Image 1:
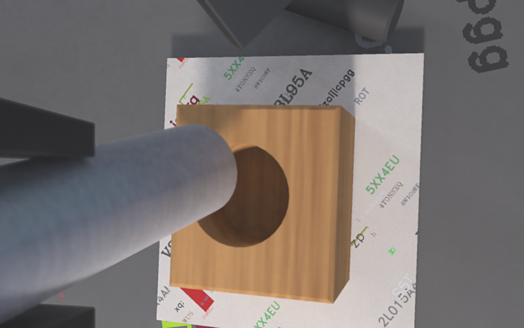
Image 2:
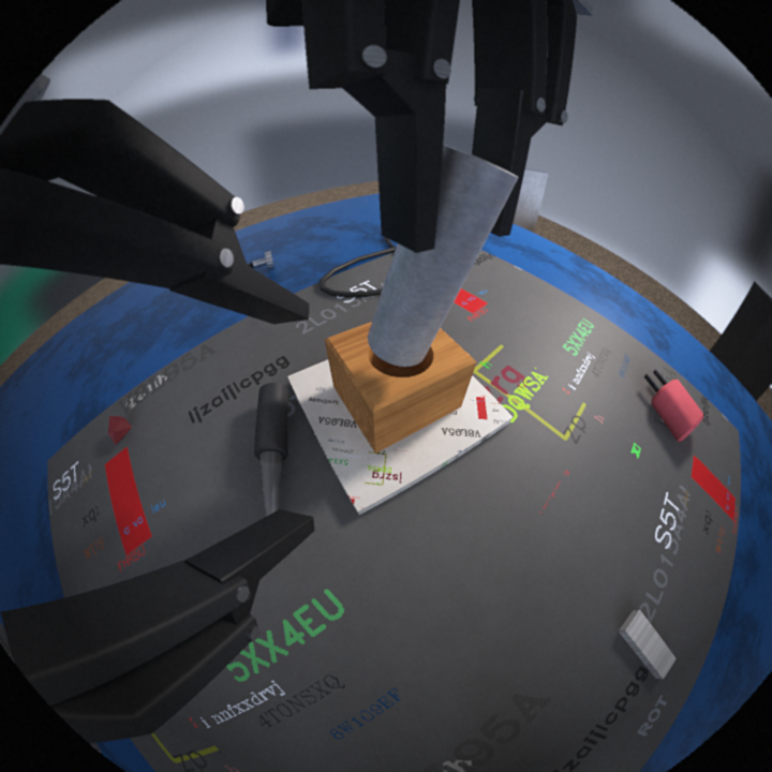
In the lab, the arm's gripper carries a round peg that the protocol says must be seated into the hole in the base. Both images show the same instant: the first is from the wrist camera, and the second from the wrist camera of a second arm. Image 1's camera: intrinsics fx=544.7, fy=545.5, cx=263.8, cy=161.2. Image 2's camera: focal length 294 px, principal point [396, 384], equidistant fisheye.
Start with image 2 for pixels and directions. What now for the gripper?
Swing the round peg's back end 15 deg left, pivoting on its leading end. Shift the round peg 9.7 mm to the far side. Then push it straight in.
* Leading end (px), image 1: [196, 169]
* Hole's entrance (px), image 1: [238, 194]
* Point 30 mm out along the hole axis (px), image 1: [196, 199]
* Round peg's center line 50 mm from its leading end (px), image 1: [49, 222]
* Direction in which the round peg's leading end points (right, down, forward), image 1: [0.42, -0.18, 0.89]
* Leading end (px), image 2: [397, 343]
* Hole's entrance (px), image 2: [400, 352]
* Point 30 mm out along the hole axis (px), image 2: [404, 296]
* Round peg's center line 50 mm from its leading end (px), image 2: [447, 226]
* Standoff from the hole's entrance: 14.4 mm
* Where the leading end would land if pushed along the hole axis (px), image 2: [396, 368]
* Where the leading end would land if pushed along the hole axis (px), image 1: [216, 169]

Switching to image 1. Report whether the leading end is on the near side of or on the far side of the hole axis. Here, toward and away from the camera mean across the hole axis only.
Far side
